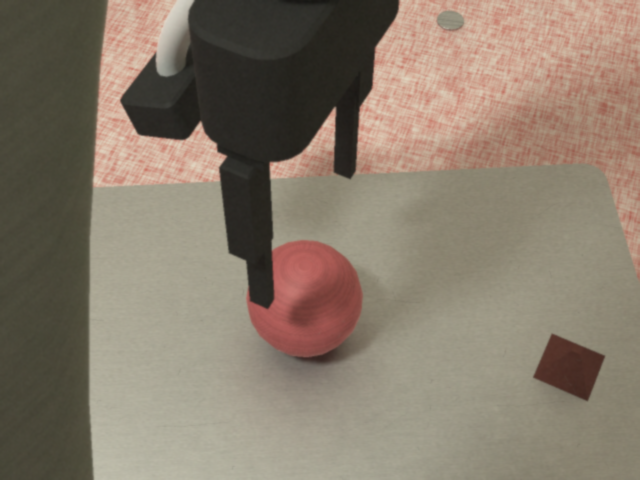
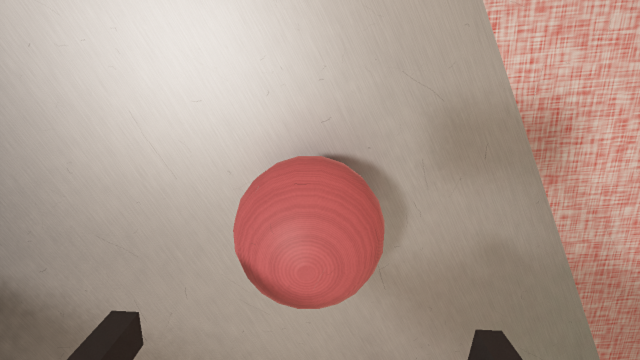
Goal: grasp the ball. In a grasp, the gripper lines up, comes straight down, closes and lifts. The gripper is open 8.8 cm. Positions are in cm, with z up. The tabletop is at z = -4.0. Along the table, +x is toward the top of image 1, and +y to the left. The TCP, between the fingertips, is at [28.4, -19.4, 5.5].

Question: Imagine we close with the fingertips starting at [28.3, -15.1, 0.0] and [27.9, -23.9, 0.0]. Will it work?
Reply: Yes
